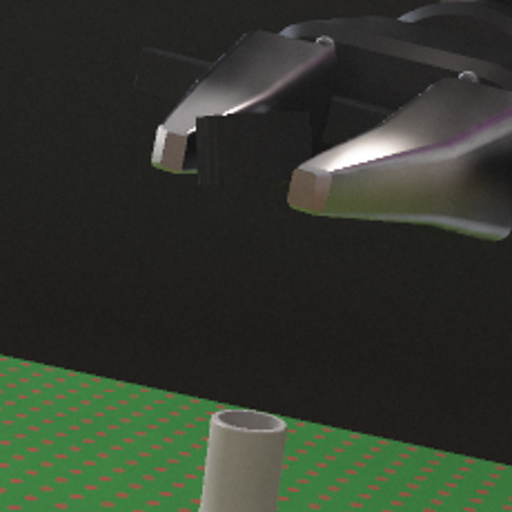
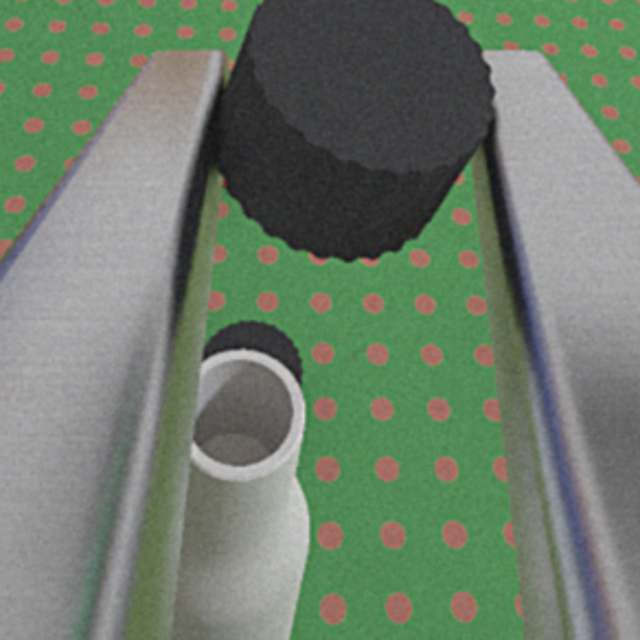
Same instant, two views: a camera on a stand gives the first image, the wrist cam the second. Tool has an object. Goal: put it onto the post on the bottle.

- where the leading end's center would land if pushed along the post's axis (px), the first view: [226, 413]
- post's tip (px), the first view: [249, 420]
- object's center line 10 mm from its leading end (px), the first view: [252, 128]
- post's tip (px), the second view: [240, 410]
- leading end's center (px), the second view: [329, 150]
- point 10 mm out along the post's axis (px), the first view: [255, 370]
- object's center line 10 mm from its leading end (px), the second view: [365, 79]
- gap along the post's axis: 45.0 mm

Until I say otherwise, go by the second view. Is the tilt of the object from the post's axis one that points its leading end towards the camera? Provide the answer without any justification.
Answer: no

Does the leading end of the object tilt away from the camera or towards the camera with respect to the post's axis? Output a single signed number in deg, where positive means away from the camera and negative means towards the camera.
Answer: 3
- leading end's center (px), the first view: [254, 182]

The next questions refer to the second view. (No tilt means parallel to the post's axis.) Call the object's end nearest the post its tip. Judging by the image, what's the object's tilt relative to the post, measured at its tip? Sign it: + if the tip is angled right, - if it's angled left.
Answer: -11°
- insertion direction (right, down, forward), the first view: [-0.09, 0.97, 0.24]
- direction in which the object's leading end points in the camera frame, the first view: [0.04, 0.99, 0.09]
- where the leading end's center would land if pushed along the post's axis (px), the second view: [285, 419]

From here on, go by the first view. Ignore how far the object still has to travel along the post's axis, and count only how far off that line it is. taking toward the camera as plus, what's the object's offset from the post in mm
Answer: -2.4 mm

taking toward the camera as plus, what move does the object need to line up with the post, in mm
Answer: +2.4 mm
